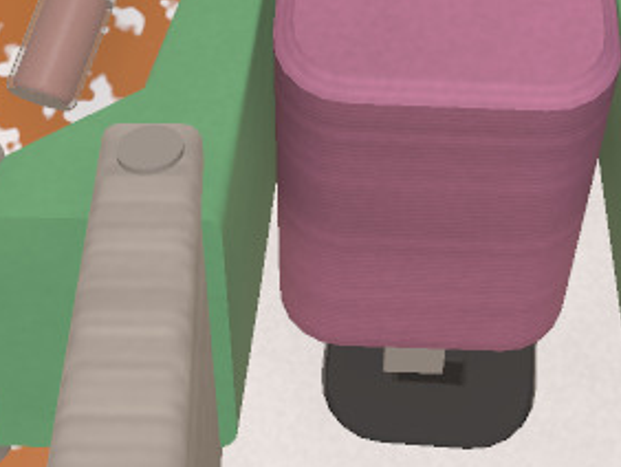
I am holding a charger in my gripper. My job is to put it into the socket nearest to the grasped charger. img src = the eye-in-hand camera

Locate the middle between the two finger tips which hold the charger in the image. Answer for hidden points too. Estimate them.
[439, 12]

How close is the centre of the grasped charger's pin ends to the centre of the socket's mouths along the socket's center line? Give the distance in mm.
5.6 mm

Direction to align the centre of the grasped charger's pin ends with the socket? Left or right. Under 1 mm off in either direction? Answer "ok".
Right

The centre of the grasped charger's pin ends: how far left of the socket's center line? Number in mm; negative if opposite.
2.2

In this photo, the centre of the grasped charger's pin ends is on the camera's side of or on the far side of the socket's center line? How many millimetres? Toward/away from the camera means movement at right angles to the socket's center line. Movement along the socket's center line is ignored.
2.5 mm to the camera's side

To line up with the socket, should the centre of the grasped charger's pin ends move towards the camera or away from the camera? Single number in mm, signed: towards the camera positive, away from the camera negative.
-2.5

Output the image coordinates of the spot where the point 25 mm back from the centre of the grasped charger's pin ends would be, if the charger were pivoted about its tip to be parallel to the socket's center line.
[418, 186]

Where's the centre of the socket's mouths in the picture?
[432, 315]

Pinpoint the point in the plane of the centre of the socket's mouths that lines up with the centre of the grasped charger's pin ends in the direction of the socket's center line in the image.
[412, 335]

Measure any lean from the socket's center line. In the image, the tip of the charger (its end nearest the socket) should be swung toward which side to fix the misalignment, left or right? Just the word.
right

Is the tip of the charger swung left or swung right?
It's swung left.

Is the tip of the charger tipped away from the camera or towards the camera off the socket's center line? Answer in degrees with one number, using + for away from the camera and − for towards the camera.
1

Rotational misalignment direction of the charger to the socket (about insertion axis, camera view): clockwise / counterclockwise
counterclockwise

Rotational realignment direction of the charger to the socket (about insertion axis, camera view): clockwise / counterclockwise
clockwise

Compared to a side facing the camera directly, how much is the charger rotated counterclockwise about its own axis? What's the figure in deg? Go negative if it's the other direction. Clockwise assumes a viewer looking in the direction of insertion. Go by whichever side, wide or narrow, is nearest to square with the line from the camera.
5
